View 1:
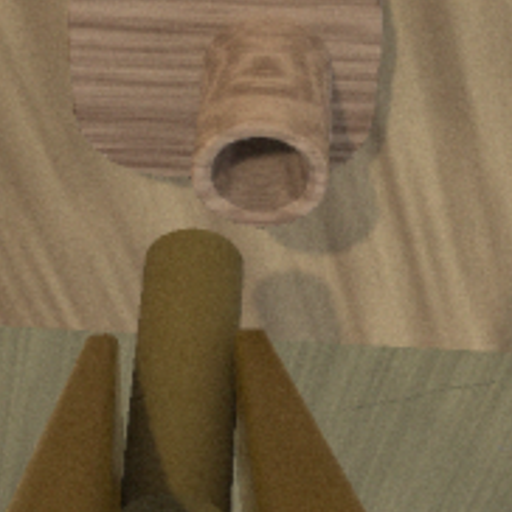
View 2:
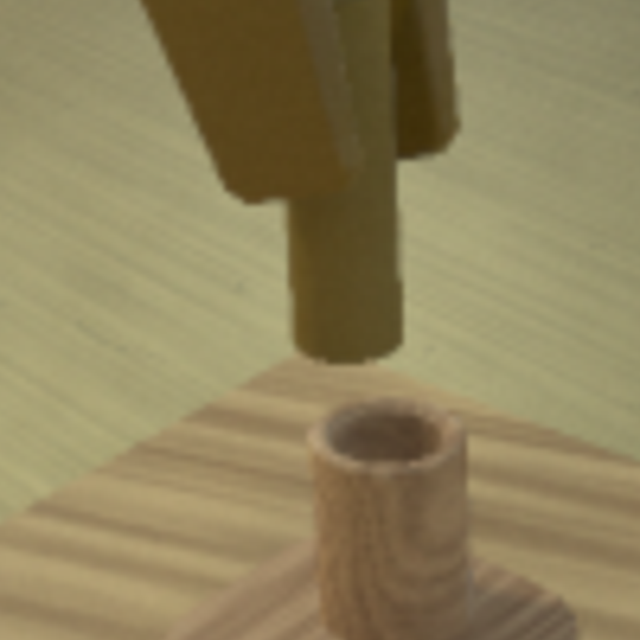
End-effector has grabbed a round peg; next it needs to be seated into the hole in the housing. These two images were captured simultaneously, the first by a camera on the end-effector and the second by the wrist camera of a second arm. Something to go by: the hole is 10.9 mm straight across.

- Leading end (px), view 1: [194, 265]
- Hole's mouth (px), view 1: [259, 179]
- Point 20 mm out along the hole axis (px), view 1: [249, 309]
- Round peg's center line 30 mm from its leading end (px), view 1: [176, 484]
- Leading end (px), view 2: [348, 339]
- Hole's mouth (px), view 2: [387, 431]
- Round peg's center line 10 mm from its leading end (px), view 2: [343, 241]
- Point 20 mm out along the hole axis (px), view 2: [377, 243]
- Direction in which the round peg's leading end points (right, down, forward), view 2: [0.07, 0.97, 0.22]
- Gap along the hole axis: 13 mm
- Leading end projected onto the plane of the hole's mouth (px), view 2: [354, 461]
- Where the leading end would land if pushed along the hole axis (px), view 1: [202, 184]
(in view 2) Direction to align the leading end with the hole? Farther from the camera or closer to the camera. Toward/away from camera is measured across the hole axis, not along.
Farther
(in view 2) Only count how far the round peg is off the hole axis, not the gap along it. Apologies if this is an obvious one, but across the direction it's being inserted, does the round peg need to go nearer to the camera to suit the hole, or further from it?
further
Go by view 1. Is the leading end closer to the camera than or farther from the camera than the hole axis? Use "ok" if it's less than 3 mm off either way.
ok
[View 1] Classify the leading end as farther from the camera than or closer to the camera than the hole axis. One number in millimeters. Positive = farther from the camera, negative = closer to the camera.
1
